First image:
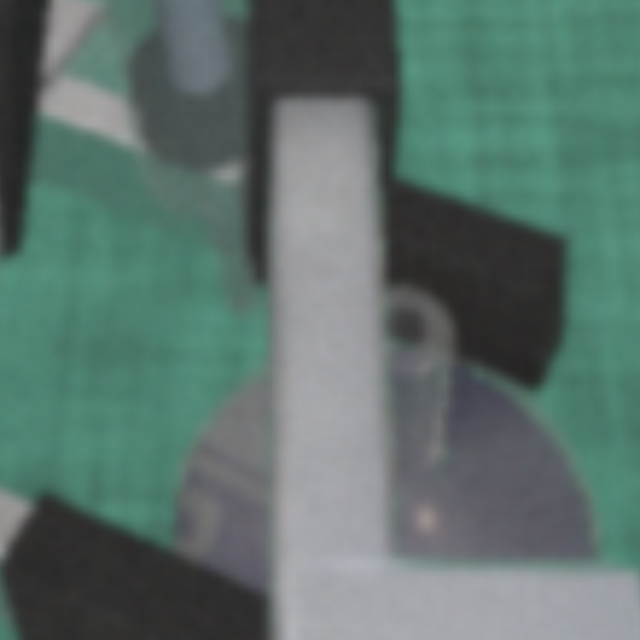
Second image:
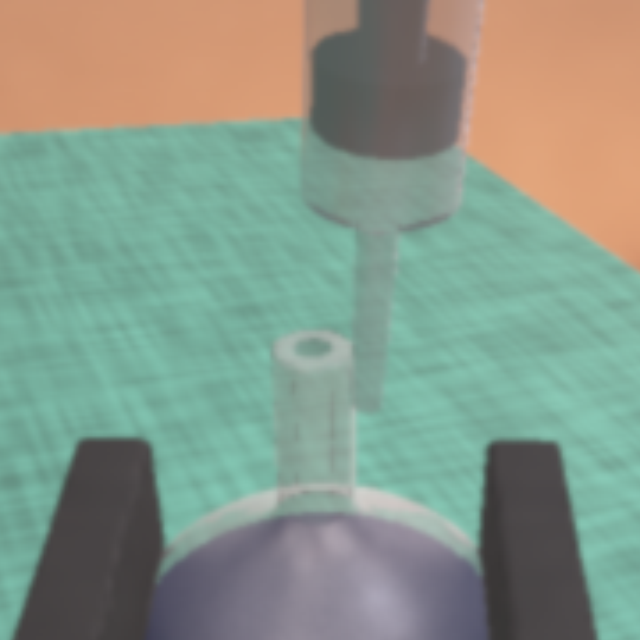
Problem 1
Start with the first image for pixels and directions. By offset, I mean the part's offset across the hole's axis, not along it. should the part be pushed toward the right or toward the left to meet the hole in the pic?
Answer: toward the right
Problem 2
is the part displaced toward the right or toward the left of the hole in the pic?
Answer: toward the left
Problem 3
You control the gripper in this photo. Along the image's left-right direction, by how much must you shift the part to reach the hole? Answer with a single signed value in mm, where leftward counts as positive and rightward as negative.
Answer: -15.7 mm
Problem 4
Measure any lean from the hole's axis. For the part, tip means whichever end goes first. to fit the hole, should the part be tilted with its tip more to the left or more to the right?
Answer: left
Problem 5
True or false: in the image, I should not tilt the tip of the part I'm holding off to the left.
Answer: False
